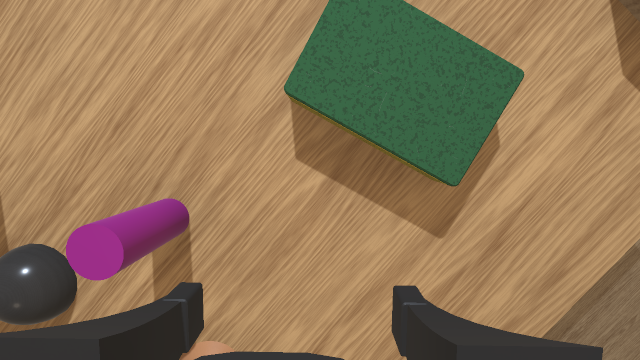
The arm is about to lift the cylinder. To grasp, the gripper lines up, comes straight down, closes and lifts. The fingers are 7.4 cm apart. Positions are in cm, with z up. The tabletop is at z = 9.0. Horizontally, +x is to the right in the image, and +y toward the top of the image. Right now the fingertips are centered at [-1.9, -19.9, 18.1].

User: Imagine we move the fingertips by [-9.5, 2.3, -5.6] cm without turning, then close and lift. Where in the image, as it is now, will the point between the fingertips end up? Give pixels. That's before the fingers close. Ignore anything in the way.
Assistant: [136, 217]

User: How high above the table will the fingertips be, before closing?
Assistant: 3.5 cm

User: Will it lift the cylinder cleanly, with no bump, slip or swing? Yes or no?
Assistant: Yes

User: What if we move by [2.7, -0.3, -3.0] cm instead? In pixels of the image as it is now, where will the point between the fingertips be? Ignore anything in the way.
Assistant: [357, 283]

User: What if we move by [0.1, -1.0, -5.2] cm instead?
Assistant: [307, 277]

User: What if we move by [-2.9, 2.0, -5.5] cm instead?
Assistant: [253, 222]

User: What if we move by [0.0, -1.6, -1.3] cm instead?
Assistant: [300, 328]
